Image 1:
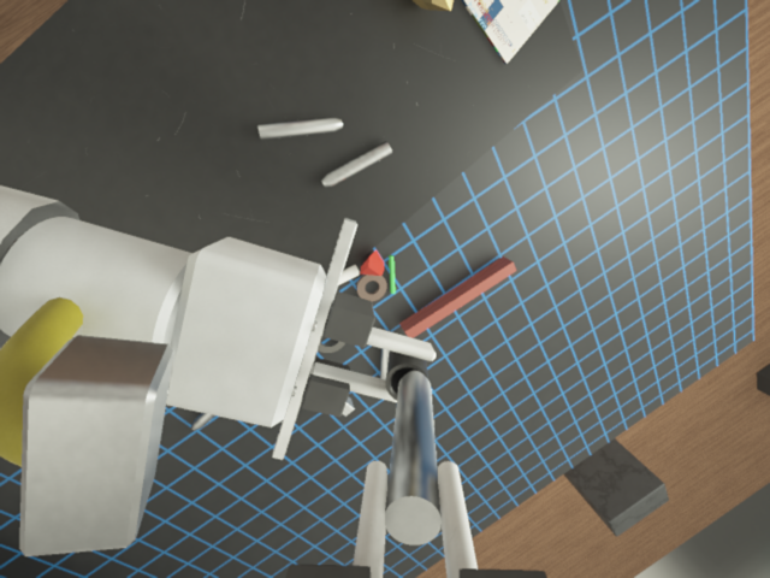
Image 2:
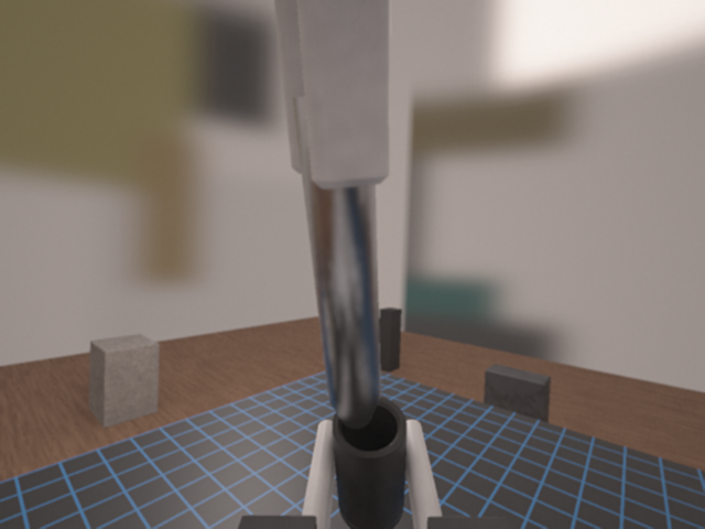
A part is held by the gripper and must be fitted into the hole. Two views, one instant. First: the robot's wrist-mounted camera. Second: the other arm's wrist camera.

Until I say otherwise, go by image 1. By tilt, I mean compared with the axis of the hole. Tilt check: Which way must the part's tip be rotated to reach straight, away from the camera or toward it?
The tip must be rotated 2° toward the camera.

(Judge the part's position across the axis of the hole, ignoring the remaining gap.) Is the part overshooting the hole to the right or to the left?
right

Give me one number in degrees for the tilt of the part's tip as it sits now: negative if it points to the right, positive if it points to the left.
-2°

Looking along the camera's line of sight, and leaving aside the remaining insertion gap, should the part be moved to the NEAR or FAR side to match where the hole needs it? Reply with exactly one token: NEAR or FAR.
FAR

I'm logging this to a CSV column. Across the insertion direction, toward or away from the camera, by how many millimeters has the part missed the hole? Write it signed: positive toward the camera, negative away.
3
